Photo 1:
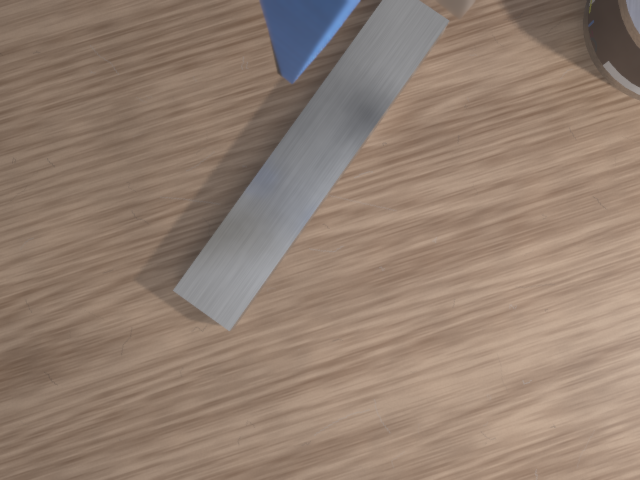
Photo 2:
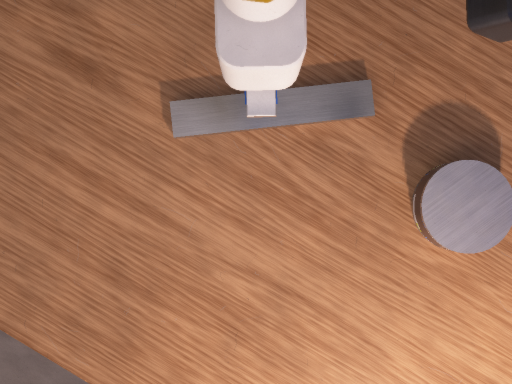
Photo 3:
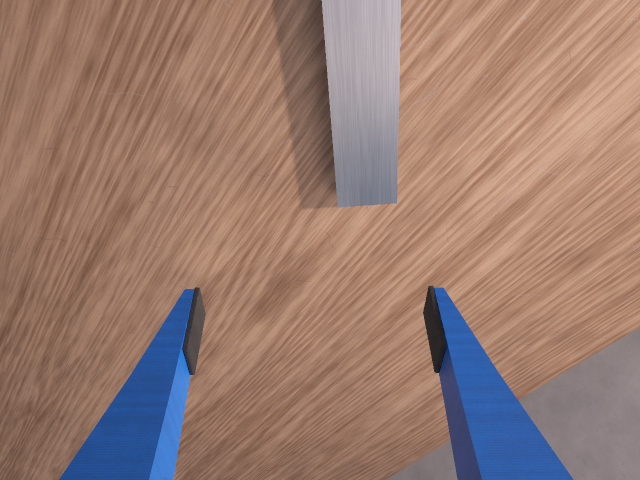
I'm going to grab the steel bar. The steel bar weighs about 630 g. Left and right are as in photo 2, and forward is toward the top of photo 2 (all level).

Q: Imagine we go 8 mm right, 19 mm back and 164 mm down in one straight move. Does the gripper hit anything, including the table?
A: Yes
